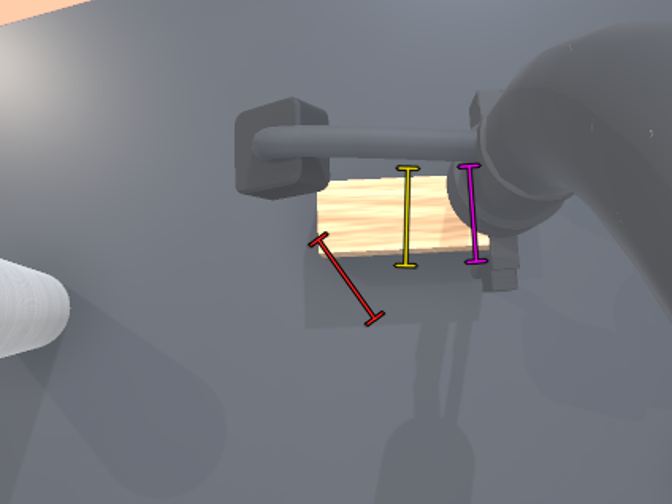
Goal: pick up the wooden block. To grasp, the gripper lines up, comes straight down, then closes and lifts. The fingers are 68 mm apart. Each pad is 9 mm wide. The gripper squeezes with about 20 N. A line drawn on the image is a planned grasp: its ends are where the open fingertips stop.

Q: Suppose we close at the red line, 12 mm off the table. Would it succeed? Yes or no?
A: No
